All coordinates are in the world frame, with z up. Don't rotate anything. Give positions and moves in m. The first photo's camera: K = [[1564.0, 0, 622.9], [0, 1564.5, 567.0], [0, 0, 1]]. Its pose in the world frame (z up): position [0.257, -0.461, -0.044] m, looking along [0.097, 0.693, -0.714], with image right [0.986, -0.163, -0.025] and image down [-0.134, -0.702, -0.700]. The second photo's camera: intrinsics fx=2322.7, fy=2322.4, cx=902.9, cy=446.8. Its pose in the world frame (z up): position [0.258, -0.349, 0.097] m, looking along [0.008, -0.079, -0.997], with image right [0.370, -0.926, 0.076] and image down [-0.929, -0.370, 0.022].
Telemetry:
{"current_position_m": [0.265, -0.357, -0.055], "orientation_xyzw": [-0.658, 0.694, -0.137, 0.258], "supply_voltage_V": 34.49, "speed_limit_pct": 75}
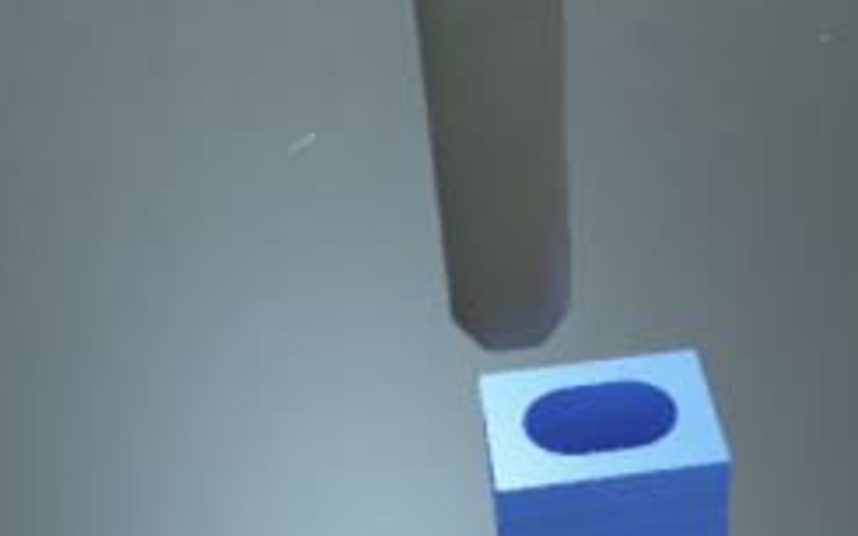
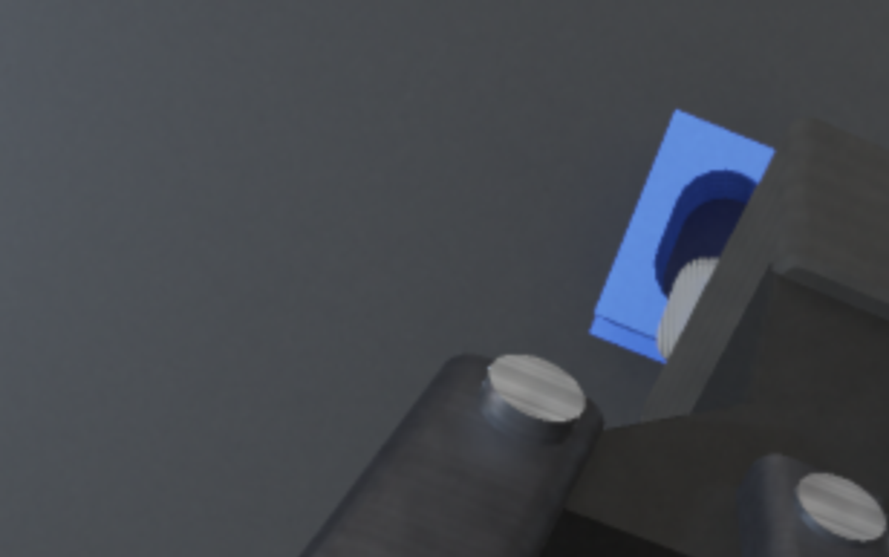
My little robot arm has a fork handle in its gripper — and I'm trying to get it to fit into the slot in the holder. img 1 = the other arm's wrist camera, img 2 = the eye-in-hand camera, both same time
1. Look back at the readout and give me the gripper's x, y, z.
[0.265, -0.357, -0.055]
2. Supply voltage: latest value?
34.49 V
